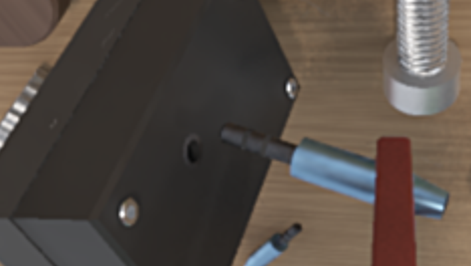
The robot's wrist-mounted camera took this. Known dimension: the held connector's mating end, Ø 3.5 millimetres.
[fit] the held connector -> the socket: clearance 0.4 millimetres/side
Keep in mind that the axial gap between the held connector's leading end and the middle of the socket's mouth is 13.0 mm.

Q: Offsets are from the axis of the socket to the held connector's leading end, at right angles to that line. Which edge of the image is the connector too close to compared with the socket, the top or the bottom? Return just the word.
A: top

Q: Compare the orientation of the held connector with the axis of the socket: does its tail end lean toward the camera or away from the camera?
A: Away

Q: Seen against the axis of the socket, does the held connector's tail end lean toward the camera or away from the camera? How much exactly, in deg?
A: Away, 7 deg

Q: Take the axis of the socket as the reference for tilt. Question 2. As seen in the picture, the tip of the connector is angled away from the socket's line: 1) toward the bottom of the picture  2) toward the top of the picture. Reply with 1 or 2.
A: 2

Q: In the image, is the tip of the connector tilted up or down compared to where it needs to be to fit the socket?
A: up

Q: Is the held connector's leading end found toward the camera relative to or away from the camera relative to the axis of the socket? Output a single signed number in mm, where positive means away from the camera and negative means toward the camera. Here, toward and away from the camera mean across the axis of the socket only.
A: -11.4

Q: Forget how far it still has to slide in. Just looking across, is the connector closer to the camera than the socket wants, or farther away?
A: closer
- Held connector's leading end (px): (223, 131)
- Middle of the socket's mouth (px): (192, 151)
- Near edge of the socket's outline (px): (186, 151)
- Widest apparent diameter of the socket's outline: 23 px
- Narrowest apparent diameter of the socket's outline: 13 px
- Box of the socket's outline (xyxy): [186, 139, 199, 163]
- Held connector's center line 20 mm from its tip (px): (333, 168)
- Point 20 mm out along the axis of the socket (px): (292, 151)
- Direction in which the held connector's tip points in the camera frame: [-0.93, -0.28, 0.23]
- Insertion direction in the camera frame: [-0.94, 0.03, 0.33]
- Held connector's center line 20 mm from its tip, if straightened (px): (334, 130)
